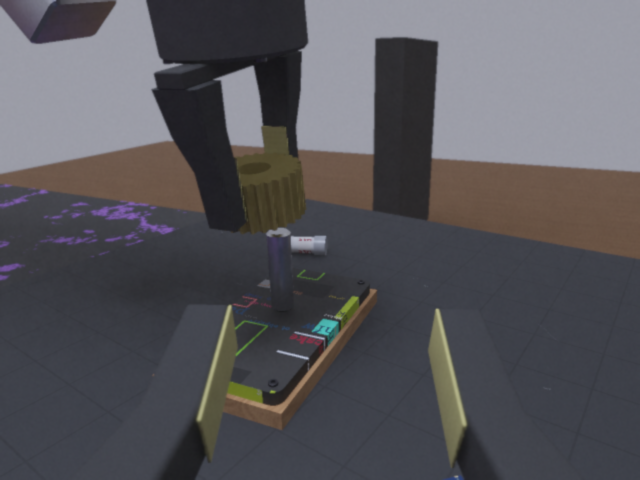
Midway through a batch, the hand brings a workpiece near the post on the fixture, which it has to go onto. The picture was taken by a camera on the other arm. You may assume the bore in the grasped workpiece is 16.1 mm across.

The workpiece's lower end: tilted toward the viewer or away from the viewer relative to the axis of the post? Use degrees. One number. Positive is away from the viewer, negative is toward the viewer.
8
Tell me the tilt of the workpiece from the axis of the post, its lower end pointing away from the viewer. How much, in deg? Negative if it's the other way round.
8
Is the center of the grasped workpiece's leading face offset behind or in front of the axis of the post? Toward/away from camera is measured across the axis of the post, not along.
In front
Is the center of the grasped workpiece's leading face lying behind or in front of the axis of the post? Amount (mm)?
14 mm in front
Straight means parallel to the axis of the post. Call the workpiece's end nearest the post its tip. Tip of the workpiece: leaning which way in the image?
Right
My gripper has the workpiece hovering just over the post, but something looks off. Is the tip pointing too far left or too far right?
Too far right.
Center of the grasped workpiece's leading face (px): [260, 212]
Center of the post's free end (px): [278, 231]
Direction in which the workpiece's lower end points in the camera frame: [0.07, 0.87, 0.48]
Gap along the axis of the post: 15 mm
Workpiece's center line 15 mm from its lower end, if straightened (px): [258, 182]
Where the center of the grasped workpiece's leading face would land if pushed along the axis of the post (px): [262, 241]
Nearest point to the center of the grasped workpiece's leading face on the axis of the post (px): [276, 204]
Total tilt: 9°
